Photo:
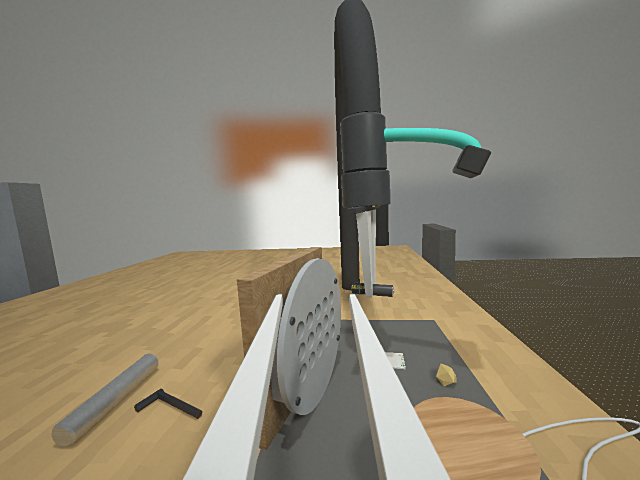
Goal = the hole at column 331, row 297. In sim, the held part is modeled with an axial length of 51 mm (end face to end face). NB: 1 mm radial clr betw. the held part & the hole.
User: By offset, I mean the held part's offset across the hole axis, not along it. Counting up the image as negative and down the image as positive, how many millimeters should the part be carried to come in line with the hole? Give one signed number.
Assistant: +14.1 mm
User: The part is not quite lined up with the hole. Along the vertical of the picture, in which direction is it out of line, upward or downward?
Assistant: Upward
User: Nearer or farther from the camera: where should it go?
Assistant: nearer
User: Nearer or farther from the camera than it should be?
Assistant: farther
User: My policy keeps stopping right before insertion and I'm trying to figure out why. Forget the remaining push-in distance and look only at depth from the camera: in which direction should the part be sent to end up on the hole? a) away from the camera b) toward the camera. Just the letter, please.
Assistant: b
